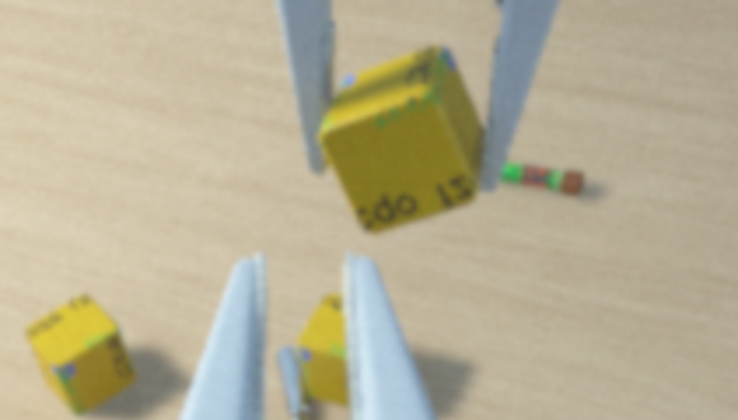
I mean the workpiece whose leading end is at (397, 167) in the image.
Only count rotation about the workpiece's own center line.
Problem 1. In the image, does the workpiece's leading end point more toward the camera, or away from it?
toward

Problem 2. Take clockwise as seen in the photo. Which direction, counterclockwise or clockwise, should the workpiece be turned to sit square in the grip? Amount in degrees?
27 deg clockwise

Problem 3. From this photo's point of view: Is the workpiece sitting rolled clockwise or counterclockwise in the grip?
counterclockwise
